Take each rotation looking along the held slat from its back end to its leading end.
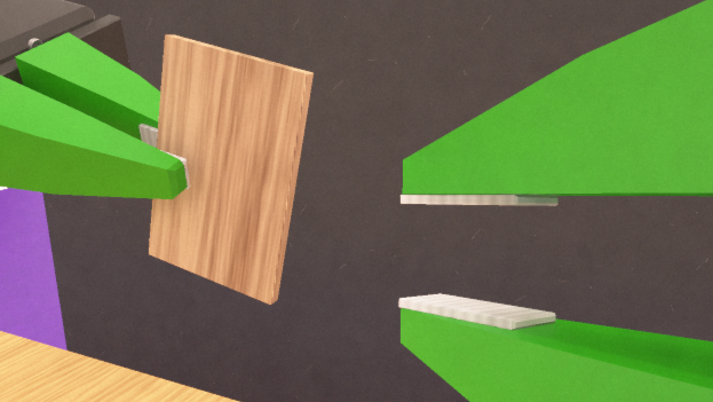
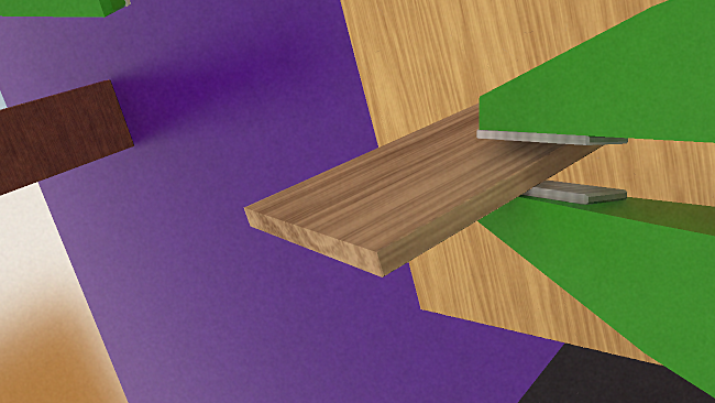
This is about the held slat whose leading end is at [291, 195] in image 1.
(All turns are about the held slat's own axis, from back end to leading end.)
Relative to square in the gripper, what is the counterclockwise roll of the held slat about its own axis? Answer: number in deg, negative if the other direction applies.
19

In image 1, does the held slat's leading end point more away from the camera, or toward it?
toward

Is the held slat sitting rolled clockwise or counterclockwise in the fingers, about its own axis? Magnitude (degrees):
19° counterclockwise
